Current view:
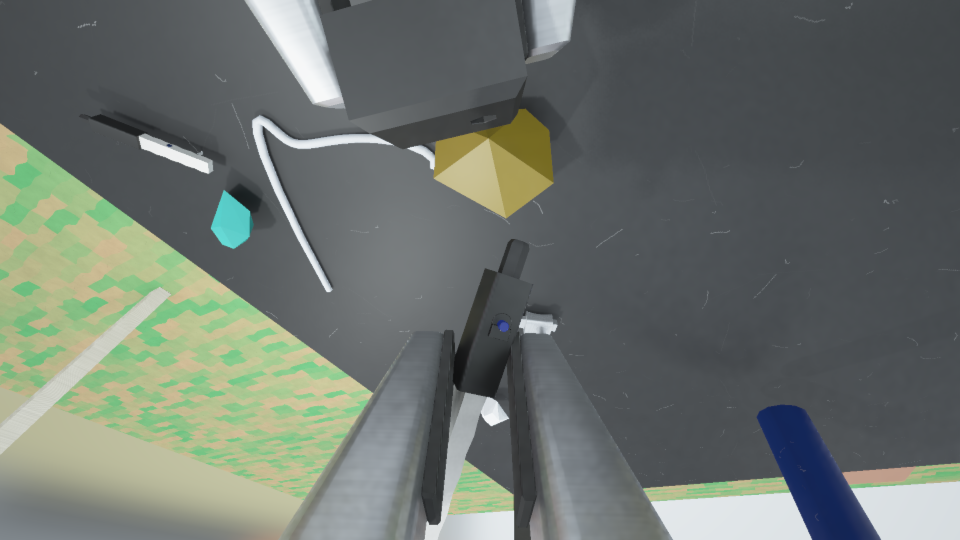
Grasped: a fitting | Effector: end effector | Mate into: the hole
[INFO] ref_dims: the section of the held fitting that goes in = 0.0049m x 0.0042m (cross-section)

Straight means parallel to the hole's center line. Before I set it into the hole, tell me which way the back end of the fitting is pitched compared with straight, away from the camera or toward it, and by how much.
Toward the camera by 15.7°
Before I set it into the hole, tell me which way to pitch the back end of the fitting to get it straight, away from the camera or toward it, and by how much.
Away from the camera by 15.7°
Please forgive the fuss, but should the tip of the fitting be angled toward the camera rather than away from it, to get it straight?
Yes
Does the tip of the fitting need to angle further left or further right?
Further left
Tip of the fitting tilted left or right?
Right
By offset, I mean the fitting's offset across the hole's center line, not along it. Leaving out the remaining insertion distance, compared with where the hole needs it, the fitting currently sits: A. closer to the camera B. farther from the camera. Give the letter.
B
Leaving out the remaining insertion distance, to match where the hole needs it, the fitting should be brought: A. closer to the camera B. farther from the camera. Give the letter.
A
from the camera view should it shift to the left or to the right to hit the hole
to the left
